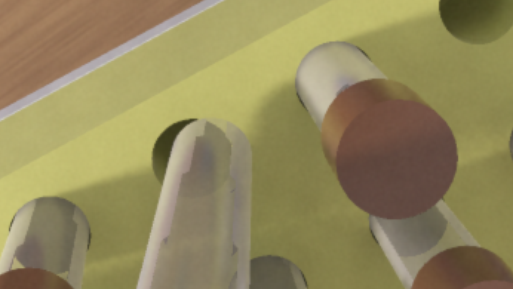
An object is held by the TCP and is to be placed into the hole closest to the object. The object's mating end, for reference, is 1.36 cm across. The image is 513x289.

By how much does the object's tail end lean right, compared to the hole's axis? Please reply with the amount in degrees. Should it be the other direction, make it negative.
-5
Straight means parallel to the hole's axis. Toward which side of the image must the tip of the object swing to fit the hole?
Left
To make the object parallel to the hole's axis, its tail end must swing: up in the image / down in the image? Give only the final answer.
Up
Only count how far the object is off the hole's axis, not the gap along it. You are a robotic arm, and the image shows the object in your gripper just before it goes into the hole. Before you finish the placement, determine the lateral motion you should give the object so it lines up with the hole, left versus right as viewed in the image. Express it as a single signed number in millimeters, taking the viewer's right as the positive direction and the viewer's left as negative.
-3.0 mm
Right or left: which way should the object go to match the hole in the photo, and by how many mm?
Left, 3.0 mm
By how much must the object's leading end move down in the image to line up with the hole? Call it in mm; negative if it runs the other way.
2.5
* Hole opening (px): (192,158)
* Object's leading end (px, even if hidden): (212,155)
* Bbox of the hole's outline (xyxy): [151, 118, 233, 198]
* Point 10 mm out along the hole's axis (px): (194,174)
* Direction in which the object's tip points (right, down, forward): [0.02, -0.18, 0.98]
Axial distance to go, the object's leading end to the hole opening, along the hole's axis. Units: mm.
Unclear when looking along the axis: probably 2 to 24 mm. A look from the side would help.
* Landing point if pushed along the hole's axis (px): (209,144)
